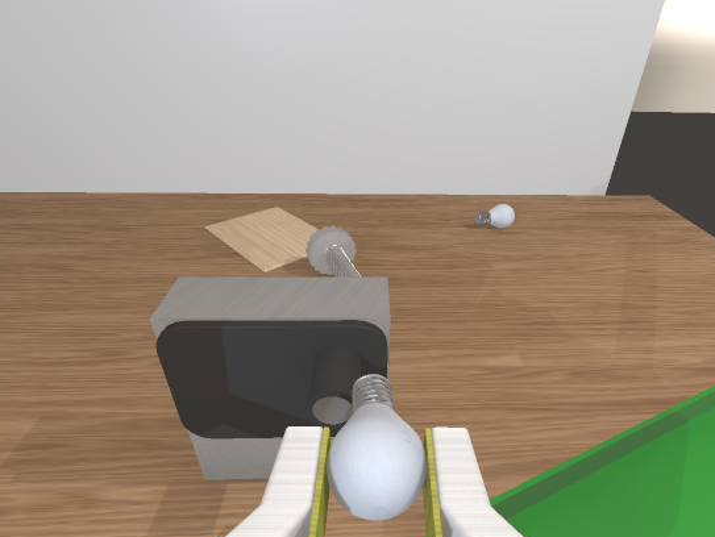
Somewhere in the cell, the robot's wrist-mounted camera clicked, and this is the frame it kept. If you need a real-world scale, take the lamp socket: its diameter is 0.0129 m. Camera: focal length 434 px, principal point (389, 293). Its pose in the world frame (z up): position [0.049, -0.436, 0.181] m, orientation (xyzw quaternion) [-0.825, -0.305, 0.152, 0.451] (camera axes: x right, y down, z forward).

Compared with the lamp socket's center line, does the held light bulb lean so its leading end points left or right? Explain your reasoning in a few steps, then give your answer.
Leading end at (371, 388)
30 mm back along its center line: (377, 476)
If it were straight, that would be at (372, 479)
The difference has a component of 4.5 px right
At about 4.18 px/mm, that's 4.5 / 4.18 = 1.1 mm
Its tail end leans asin(1.1 / 30) = 2° that way, so its leading end points left
Final answer: left
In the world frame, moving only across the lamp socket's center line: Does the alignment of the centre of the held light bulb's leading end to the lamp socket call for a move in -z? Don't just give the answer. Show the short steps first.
Move right ≈ -11.7 mm, along [0.74, 0.67, -0.05]
Move away from the camera ≈ 14.3 mm, along [-0.04, -0.04, -1.00]
z: -11.7 × -0.05 + 14.3 × -1.0 = -13.7 mm
Final answer: yes
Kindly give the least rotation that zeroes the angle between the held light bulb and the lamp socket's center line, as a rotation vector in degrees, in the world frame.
[1, 1, -2]
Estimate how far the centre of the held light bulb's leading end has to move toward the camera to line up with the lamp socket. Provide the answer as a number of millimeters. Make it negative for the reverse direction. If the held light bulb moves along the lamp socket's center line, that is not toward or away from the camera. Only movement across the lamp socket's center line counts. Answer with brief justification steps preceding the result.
Leading end at (371, 388), lamp socket at (332, 410)
Gap along the axis ≈ 3.7 mm
Pushed straight in, it lands at (371, 379)
Its miss has a component of 32.5 px toward the camera
Scale that way ≈ 2.27 px/mm
Offset = 32.5 / 2.27 = 14.3 mm
Final answer: -14.3
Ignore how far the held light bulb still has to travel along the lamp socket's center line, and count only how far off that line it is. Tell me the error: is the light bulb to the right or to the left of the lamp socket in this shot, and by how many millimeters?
To the right, 11.7 millimeters
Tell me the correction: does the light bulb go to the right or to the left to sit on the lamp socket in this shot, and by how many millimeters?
To the left, 11.7 millimeters
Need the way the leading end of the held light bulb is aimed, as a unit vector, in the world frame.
[-0.70, 0.71, -0.04]
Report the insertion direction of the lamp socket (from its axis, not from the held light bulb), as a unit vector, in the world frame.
[-0.67, 0.74, 0.00]
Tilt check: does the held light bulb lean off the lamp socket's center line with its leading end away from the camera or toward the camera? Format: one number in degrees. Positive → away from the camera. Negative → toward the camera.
2
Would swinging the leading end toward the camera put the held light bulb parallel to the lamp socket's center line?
yes
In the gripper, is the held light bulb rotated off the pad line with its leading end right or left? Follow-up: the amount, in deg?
left, 4°
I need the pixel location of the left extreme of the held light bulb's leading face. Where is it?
(352, 388)
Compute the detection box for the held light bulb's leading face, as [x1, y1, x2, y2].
[352, 373, 391, 402]
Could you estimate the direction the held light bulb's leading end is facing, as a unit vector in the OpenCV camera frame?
[-0.08, -0.52, 0.85]
